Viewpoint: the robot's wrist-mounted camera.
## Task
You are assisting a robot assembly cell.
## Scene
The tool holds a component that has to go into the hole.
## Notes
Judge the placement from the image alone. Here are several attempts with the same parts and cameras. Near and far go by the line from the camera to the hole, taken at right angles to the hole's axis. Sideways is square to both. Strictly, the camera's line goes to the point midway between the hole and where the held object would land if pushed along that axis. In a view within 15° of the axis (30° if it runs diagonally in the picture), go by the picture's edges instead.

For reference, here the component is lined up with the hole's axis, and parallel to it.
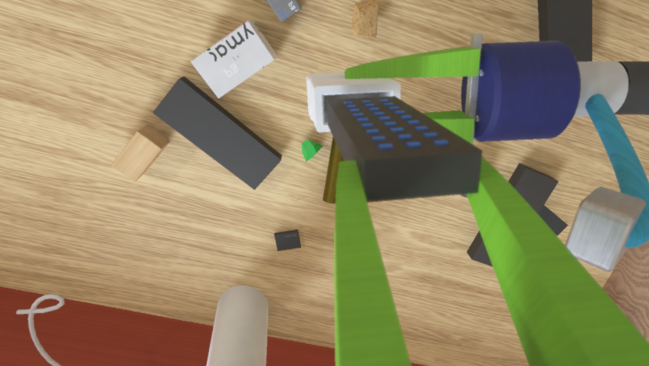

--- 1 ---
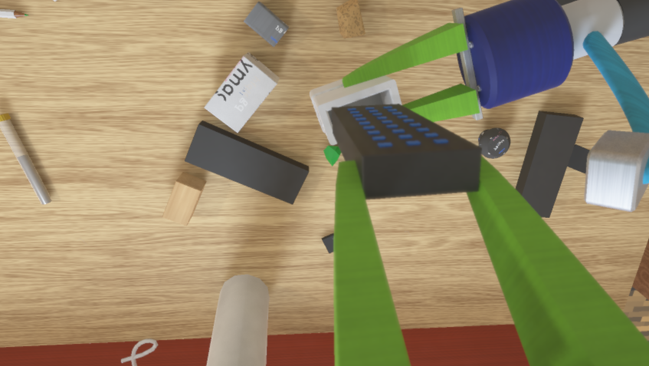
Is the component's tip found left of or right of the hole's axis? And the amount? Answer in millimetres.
Left, 2.6 mm
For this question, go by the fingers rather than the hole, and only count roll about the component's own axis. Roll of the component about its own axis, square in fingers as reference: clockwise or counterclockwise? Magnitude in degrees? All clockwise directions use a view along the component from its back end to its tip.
0 degrees
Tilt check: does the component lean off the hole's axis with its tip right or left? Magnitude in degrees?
Right, 2 degrees
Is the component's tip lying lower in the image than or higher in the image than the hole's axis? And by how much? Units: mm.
Higher, 1.6 mm
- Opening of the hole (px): (362, 112)
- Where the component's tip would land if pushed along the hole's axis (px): (358, 110)
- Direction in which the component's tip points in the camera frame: [-0.11, -0.30, 0.95]

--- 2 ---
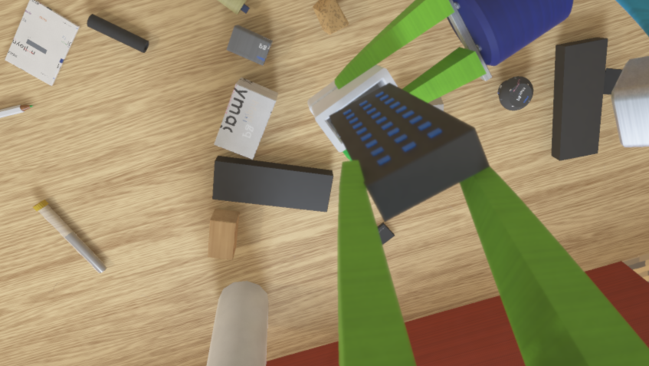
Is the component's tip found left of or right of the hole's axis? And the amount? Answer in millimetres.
Left, 0.5 mm
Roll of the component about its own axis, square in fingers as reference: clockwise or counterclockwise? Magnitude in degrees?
Counterclockwise, 26 degrees
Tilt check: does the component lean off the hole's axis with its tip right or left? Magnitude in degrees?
0 degrees
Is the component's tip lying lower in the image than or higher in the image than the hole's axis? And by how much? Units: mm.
Higher, 2.9 mm
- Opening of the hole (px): (361, 111)
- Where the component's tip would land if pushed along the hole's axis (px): (361, 107)
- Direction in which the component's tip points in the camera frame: [-0.14, -0.35, 0.93]

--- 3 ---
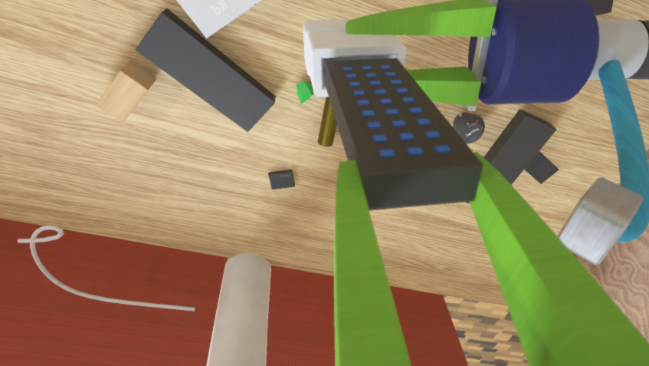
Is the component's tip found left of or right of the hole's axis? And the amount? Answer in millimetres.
Right, 0.4 mm
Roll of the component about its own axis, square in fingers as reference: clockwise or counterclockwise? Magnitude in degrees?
0 degrees
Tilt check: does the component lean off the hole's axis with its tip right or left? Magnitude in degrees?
0 degrees
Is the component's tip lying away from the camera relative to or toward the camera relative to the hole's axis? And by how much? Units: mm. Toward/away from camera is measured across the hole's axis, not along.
Toward, 0.7 mm
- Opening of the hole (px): (359, 71)
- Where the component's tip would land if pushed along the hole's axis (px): (359, 70)
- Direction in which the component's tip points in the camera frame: [-0.14, -0.56, 0.82]

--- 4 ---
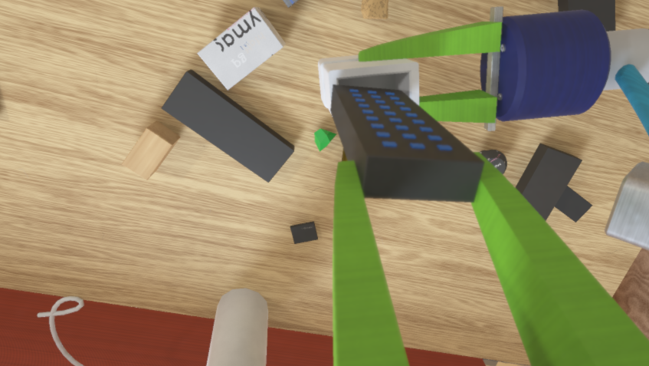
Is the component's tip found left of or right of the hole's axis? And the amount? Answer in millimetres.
Left, 6.4 mm
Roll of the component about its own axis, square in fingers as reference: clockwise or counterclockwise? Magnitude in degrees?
Clockwise, 7 degrees
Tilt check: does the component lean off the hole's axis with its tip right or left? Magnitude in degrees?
Right, 1 degree
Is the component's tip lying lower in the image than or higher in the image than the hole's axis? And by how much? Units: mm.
Lower, 5.7 mm
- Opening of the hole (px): (375, 90)
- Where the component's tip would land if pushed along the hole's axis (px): (365, 99)
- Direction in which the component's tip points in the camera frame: [-0.12, -0.41, 0.90]

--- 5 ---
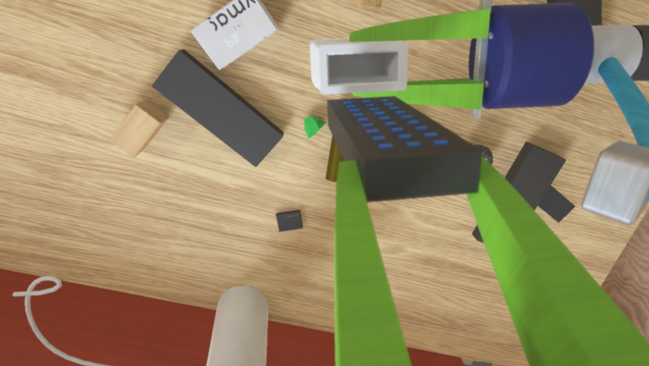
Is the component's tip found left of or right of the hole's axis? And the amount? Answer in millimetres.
Left, 3.3 mm
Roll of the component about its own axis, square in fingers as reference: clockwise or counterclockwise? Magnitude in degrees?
0 degrees
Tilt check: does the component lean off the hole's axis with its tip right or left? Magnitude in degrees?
0 degrees
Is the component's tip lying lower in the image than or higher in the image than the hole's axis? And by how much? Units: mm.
Lower, 25.8 mm
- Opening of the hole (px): (364, 68)
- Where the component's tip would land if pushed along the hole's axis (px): (358, 107)
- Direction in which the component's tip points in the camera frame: [-0.14, -0.35, 0.93]

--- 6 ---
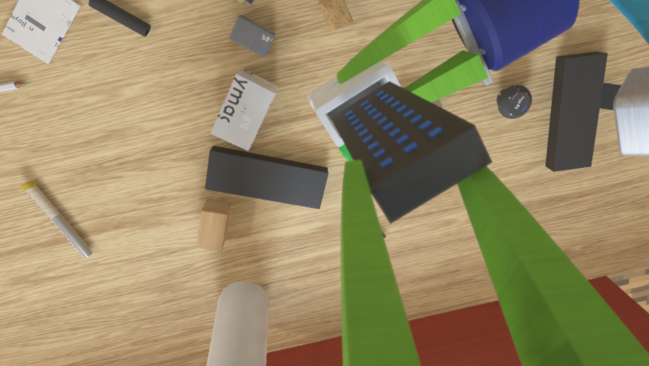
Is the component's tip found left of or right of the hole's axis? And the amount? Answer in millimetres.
0.0 mm
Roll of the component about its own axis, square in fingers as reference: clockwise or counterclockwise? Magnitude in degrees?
Counterclockwise, 29 degrees
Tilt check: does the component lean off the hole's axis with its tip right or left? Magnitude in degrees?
0 degrees
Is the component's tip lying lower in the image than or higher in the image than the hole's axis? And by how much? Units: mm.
0.0 mm
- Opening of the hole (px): (362, 107)
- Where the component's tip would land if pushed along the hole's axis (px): (362, 107)
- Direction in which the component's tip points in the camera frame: [-0.14, -0.35, 0.93]

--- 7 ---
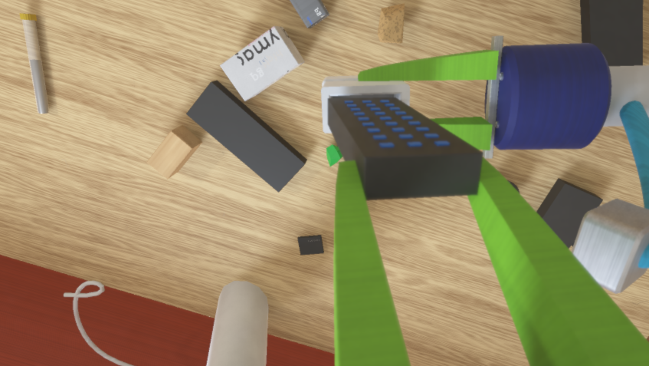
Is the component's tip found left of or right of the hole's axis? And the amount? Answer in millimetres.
Left, 3.1 mm
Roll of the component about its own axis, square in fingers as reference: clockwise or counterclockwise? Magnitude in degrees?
Clockwise, 2 degrees
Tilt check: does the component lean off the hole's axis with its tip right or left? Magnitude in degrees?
Left, 8 degrees
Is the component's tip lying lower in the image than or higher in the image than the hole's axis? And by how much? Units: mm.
Higher, 0.1 mm
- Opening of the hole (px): (365, 109)
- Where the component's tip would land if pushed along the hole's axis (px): (361, 109)
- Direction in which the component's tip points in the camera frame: [-0.14, -0.35, 0.93]
